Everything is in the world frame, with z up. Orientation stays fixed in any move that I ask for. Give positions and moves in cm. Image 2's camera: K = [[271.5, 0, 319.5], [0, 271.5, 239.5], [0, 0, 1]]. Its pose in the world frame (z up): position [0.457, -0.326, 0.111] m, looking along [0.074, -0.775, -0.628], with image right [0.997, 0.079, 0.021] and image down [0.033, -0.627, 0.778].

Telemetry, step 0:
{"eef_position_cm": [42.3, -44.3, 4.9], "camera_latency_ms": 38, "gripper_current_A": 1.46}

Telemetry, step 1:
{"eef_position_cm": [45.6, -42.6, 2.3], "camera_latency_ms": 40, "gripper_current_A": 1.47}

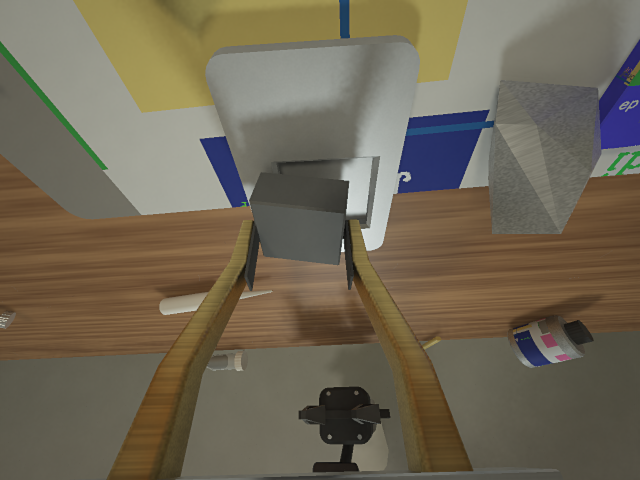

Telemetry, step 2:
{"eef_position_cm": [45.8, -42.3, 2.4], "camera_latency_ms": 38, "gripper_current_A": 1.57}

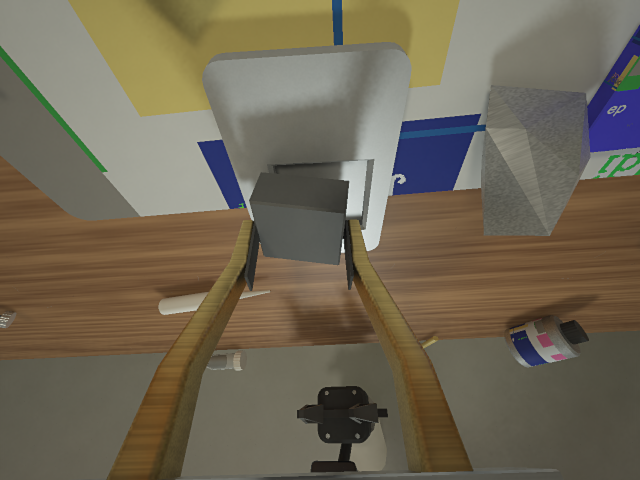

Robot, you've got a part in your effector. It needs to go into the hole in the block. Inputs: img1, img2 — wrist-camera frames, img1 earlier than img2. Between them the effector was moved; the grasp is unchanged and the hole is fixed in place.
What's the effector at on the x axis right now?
45.8 cm
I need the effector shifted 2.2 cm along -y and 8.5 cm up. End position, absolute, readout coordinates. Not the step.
[45.8, -44.5, 10.9]
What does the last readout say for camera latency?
38 ms
